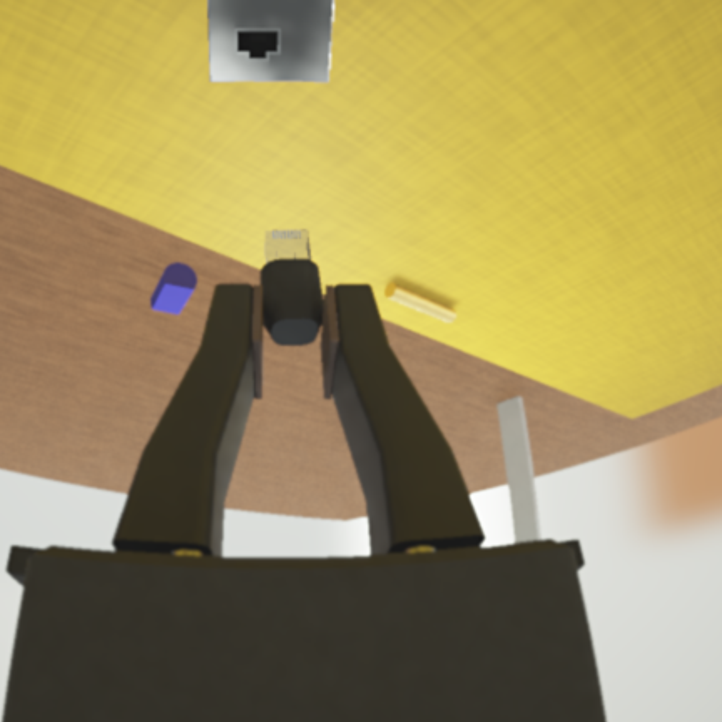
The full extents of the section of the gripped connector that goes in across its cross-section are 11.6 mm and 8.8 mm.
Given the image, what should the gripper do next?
Tilt the gripped connector's rear end 2° left, pivoting on its tip. Move the gripped connector 7 mm left and 39 mm closer to the camera. Then push it straight in.
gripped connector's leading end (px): [285, 238]
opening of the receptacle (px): [257, 41]
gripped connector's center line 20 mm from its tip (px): [290, 290]
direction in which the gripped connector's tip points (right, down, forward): [-0.05, -0.70, 0.72]
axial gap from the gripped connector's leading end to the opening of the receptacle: 44 mm
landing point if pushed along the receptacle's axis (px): [282, 152]
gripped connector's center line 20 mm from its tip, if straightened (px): [288, 290]
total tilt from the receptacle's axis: 2°
